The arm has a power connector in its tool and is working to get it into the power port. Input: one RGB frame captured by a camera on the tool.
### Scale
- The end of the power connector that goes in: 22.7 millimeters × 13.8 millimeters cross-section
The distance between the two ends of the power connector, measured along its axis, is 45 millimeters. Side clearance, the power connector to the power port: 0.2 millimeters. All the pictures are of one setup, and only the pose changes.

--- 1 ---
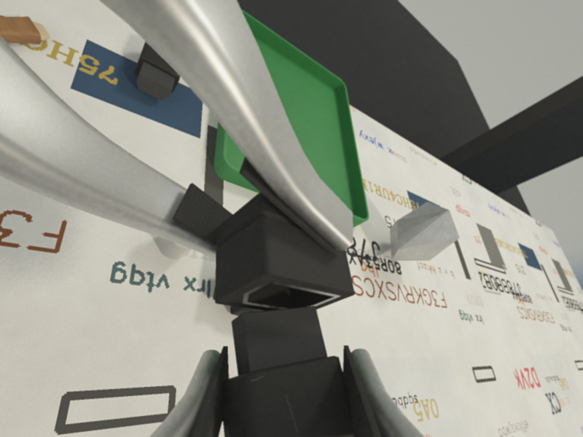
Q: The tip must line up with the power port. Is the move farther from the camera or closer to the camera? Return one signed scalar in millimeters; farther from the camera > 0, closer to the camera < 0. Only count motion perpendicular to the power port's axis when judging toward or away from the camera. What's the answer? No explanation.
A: -8
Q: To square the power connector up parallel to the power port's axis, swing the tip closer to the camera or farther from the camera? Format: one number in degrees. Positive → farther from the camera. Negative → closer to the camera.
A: 4.9
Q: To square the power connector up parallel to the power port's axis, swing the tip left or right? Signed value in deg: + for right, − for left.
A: 6.1
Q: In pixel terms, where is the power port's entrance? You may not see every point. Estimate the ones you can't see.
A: (287, 298)
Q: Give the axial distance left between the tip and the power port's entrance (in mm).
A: 2

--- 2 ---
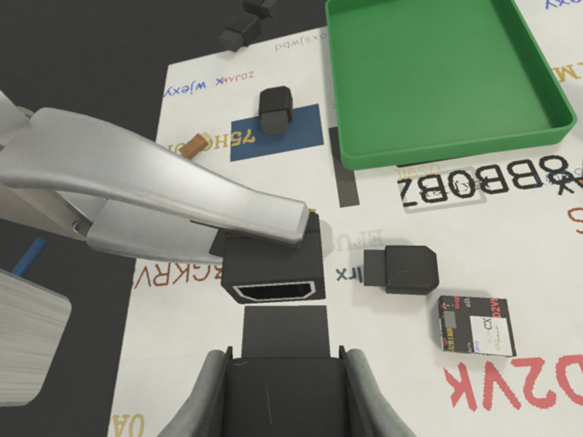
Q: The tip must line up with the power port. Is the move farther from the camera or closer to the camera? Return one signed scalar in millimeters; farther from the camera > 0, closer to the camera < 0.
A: 8
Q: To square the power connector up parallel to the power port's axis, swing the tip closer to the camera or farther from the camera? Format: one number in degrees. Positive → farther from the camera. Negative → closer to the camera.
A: -4.7
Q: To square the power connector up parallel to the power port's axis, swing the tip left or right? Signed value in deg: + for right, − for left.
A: -0.7
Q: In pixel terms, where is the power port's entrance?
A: (276, 292)
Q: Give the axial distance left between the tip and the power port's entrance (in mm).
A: 9

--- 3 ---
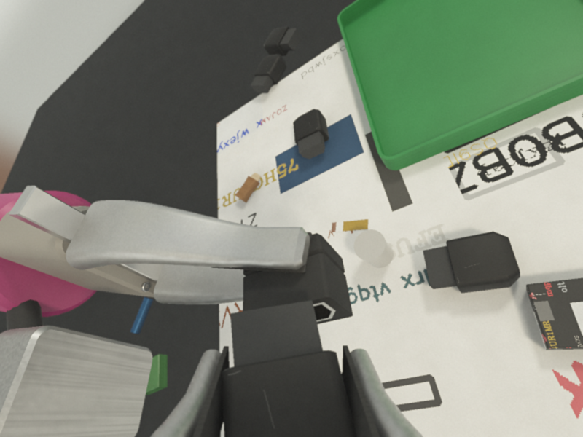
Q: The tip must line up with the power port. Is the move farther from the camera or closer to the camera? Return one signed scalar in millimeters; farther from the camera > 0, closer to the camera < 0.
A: 16
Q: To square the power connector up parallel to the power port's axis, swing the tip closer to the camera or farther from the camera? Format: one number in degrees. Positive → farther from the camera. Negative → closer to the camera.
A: 0.9
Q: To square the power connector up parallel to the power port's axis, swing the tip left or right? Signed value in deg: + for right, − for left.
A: 5.7
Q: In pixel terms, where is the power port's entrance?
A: (298, 317)
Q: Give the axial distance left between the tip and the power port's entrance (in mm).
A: 4

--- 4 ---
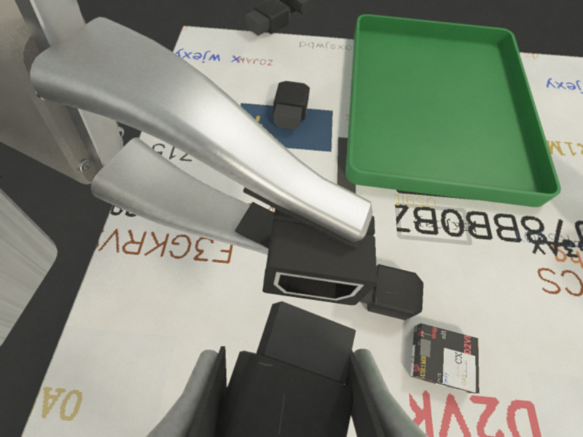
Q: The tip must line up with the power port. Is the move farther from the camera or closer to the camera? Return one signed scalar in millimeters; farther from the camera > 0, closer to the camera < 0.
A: 3
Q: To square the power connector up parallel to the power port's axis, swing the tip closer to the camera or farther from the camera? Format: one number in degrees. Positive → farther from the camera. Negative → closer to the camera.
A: 5.5
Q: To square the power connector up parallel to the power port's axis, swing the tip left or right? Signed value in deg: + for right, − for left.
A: -11.4
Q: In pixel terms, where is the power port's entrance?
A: (315, 288)
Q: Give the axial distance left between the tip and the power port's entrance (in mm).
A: 10

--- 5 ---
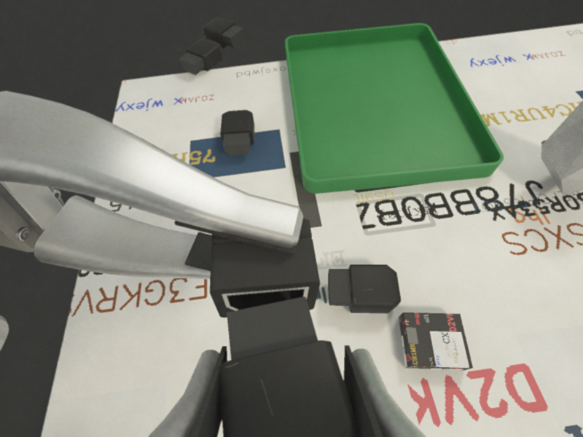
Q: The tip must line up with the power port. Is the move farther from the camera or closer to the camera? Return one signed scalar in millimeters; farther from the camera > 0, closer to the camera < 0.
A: 2
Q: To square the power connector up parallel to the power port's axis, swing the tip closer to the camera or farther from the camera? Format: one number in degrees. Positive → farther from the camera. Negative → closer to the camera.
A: -7.2
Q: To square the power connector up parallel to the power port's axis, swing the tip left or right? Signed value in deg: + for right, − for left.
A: 6.3
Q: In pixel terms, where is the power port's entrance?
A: (266, 301)
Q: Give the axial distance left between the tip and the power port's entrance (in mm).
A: 5

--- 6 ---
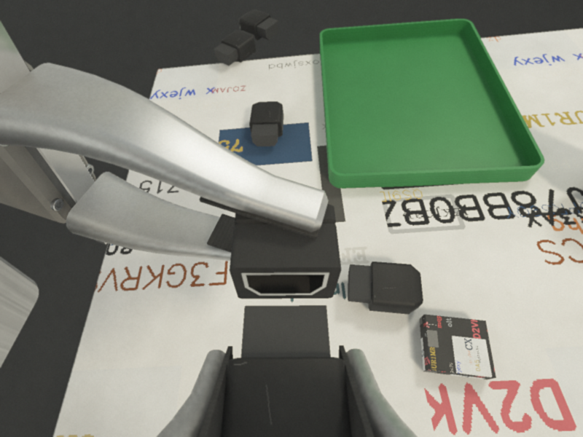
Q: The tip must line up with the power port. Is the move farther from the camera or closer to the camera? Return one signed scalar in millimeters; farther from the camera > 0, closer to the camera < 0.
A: 0
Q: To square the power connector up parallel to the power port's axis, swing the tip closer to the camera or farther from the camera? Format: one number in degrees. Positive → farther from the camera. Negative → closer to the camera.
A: 0.0
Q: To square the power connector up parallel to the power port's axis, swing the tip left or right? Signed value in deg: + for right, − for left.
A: 0.0
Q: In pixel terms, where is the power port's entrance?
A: (285, 284)
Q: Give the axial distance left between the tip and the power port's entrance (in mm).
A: 9
